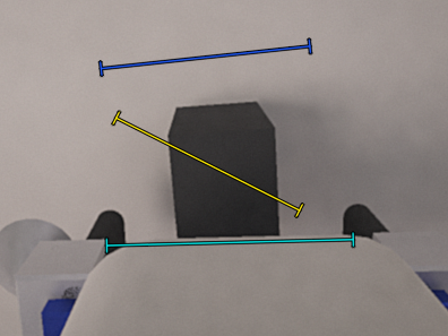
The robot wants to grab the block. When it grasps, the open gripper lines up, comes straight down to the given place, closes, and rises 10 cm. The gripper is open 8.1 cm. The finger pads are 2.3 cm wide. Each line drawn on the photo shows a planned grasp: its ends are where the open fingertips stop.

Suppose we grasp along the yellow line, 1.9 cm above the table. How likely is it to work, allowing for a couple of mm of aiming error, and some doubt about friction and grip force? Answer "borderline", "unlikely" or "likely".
likely
